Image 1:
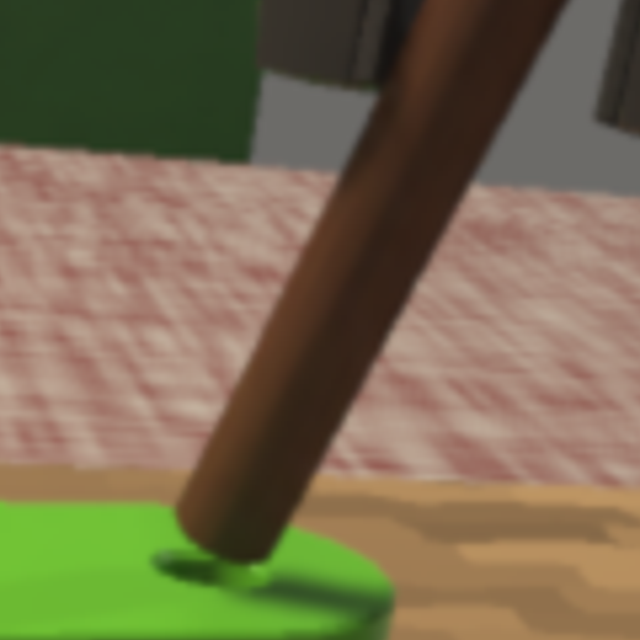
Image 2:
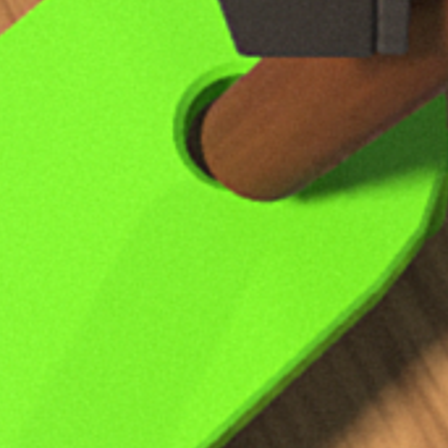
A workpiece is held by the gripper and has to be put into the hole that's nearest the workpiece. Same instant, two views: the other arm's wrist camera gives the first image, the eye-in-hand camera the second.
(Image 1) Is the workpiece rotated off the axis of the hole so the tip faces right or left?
Left

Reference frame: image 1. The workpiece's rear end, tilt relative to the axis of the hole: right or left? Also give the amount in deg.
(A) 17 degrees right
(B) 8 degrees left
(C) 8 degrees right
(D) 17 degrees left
A

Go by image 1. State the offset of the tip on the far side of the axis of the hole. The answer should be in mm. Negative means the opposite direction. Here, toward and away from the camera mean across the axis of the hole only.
-2.7

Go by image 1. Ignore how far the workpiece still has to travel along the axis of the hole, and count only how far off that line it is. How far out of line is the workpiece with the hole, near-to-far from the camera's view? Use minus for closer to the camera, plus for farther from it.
-2.7 mm

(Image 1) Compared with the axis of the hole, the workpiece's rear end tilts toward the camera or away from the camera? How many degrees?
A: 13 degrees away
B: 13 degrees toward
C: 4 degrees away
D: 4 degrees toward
B

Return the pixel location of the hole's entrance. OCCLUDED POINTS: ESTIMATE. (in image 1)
(212, 567)

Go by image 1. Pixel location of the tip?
(221, 536)

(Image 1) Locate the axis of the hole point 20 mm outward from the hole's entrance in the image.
(255, 267)

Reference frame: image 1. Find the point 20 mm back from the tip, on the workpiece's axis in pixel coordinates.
(357, 271)

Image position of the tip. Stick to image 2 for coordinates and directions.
(259, 144)

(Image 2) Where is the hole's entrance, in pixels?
(243, 126)

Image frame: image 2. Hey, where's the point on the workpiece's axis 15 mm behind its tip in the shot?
(346, 73)

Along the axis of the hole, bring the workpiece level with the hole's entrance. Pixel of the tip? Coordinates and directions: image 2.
(261, 162)

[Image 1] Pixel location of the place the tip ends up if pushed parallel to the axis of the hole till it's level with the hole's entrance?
(215, 579)

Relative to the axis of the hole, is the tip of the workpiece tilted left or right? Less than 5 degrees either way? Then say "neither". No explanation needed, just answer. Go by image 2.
Left

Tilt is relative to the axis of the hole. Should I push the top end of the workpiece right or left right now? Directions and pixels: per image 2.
Left

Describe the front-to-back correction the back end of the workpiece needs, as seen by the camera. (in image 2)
Leaning away from the camera

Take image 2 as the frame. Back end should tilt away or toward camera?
away

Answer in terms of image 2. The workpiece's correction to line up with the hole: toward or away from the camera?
Away

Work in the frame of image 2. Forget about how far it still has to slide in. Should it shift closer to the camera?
No
